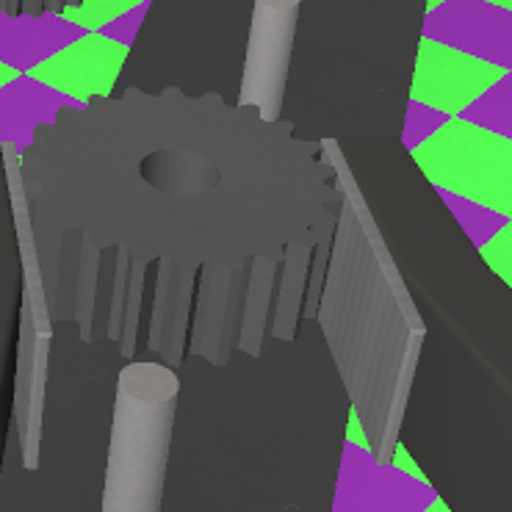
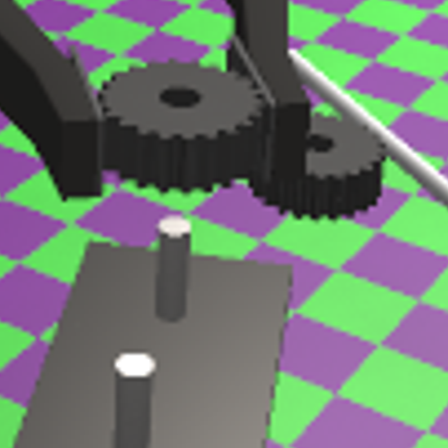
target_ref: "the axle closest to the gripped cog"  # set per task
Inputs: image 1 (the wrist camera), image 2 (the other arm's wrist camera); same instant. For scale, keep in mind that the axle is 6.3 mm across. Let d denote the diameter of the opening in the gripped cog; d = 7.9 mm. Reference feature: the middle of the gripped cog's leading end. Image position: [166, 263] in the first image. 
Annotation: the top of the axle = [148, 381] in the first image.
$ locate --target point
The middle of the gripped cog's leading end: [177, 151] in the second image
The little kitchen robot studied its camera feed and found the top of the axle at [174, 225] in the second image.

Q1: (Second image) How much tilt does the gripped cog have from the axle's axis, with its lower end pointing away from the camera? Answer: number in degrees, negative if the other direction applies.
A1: 0
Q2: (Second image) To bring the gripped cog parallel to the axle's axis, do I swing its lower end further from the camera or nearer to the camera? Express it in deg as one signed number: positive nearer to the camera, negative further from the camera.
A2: 0
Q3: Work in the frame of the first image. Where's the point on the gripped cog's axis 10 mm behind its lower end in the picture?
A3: [178, 184]
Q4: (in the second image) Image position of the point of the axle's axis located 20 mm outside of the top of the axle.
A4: [179, 134]
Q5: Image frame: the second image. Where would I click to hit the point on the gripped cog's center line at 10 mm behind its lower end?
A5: [180, 104]
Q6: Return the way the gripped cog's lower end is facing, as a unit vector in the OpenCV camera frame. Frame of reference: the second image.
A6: [-0.03, 0.85, 0.52]
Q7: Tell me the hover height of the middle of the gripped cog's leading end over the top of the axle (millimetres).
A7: 16.4 mm
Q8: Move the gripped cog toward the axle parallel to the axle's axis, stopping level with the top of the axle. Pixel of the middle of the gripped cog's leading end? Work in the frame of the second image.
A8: [174, 225]
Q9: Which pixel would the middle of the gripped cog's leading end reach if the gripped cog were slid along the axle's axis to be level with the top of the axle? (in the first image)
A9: [149, 382]
